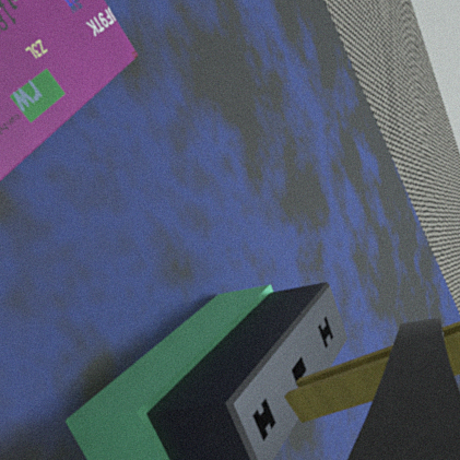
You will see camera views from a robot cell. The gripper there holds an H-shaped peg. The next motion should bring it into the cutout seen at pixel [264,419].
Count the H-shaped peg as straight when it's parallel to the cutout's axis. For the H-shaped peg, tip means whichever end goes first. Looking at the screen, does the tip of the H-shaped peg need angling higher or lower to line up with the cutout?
Higher
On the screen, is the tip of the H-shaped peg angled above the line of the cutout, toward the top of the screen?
No
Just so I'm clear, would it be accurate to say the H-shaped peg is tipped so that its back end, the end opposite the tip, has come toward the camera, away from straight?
Yes
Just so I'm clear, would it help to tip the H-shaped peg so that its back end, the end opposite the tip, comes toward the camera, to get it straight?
No
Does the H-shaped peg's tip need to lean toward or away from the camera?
It needs to lean toward the camera.
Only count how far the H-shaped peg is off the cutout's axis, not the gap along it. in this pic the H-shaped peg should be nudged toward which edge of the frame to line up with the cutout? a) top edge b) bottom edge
b
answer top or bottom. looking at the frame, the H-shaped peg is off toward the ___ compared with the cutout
top
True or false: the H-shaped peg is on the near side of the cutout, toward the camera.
True
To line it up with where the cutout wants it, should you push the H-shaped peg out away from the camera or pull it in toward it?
Push out
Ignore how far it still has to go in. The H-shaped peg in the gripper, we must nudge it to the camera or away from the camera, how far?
Away from the camera, 27.1 mm.
